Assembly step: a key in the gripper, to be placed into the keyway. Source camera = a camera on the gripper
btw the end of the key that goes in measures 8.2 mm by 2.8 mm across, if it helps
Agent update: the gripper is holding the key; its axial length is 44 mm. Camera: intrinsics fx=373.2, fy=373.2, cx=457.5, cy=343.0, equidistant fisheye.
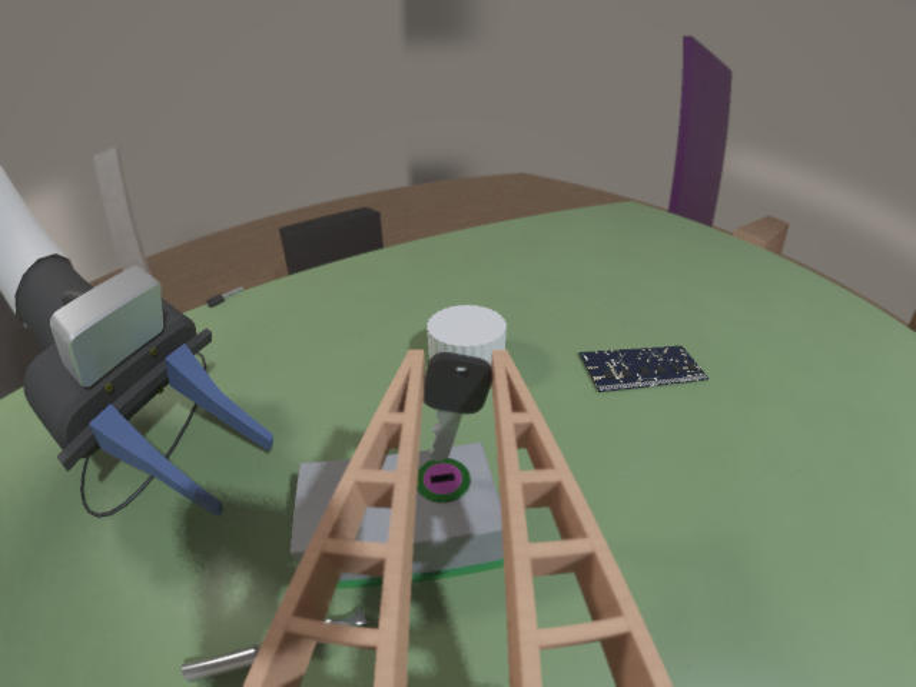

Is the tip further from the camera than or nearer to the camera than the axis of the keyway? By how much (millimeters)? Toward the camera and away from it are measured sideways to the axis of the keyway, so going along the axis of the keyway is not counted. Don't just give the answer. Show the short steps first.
Tip at (436, 457), keyway at (442, 478)
Gap along the axis ≈ 9.0 mm
Pushed straight in, it lands at (437, 472)
Its miss has a component of 6.3 px further from the camera
Scale that way ≈ 2.14 px/mm
Offset = 6.3 / 2.14 = 2.9 mm
=> further, 2.9 mm
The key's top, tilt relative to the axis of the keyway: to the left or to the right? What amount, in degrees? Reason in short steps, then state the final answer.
Tip at (436, 457)
30 mm back along its center line: (453, 395)
If it were straight, that would be at (430, 396)
The difference has a component of 23.3 px to the right
At about 3.28 px/mm, that's 23.3 / 3.28 = 7.1 mm
Its top leans asin(7.1 / 30) = 14° that way, so its tip points to the left
=> right, 14°
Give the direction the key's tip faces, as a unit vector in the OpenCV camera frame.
[-0.22, 0.83, 0.52]
